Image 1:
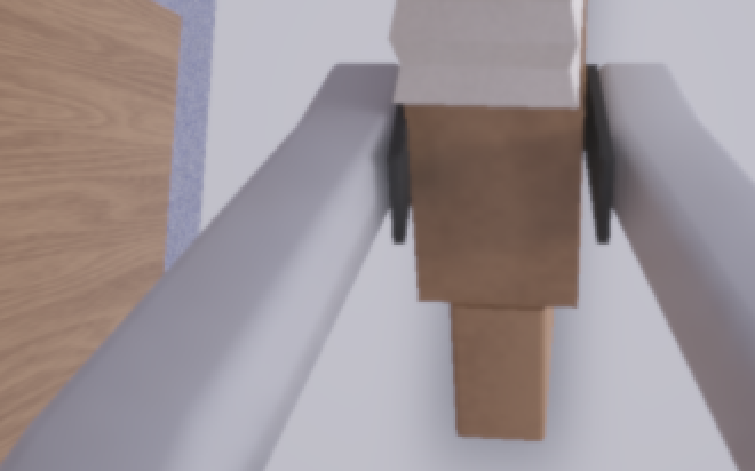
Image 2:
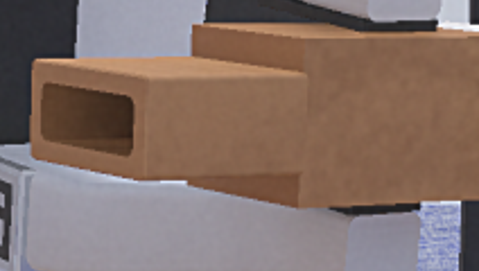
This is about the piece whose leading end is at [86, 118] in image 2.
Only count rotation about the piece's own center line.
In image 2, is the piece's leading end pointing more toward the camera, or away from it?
Toward

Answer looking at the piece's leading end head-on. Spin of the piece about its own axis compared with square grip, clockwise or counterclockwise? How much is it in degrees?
5° counterclockwise
